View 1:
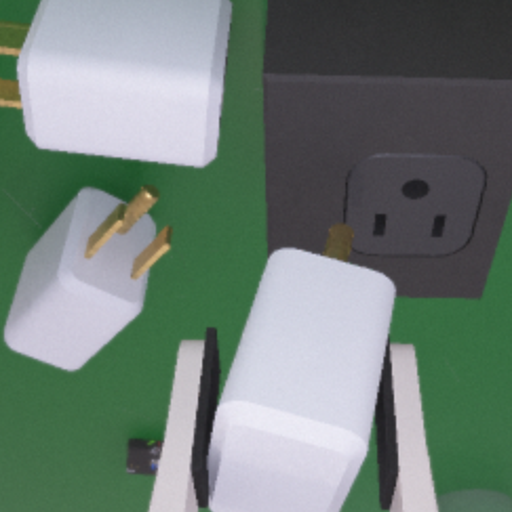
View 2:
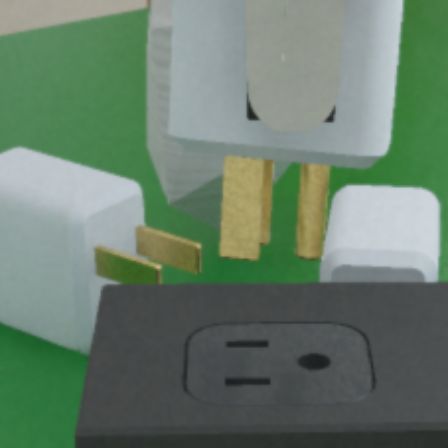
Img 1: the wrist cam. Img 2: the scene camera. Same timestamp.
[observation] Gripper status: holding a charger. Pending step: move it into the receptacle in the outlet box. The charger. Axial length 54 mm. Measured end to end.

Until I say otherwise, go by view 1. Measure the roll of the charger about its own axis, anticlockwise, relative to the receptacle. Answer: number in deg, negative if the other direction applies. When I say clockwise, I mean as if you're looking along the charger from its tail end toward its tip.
-9.0
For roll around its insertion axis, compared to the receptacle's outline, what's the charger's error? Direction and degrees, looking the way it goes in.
Clockwise 9.0°
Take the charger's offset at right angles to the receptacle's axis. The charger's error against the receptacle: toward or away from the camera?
Toward
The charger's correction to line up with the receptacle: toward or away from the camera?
Away
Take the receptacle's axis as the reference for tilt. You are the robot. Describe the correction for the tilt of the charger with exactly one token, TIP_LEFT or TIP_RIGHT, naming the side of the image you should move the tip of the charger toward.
TIP_LEFT
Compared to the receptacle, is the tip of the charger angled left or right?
Right.
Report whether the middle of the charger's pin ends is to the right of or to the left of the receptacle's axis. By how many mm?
Left, 16 mm
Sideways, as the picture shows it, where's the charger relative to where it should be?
Too far left
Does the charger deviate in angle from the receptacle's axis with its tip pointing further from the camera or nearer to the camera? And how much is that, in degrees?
Further, 5.7°
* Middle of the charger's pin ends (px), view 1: (336, 251)
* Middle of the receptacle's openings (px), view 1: (412, 209)
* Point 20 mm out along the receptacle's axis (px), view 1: (419, 282)
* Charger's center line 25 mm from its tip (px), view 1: (311, 345)
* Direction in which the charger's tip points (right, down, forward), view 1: [0.20, -0.70, 0.69]
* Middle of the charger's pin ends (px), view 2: (274, 253)
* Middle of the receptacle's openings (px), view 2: (278, 362)
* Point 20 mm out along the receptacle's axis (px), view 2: (277, 250)
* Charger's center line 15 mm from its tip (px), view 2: (280, 164)
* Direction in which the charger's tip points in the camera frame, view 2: [-0.09, 0.93, 0.37]
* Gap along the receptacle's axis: 12 mm
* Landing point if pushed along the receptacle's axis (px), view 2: (275, 317)
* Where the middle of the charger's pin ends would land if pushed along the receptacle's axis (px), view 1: (335, 208)
